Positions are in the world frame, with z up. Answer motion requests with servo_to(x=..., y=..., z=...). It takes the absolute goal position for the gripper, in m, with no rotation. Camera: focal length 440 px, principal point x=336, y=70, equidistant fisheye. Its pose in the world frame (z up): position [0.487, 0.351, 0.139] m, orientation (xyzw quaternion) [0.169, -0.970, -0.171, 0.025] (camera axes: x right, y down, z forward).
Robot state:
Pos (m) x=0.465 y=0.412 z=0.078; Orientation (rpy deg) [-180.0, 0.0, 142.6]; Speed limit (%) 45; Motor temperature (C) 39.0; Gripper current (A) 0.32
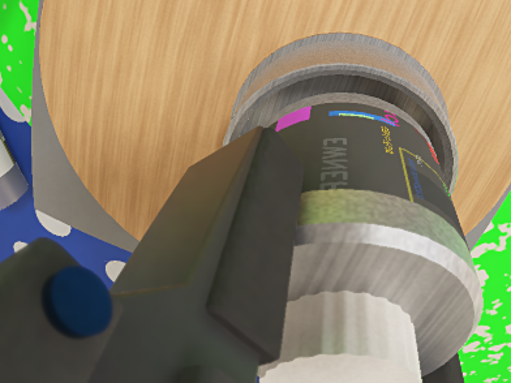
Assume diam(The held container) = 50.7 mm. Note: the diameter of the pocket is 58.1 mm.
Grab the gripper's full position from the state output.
x=0.465 y=0.412 z=0.078
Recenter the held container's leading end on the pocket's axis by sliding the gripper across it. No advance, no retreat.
servo_to(x=0.465, y=0.413, z=0.078)
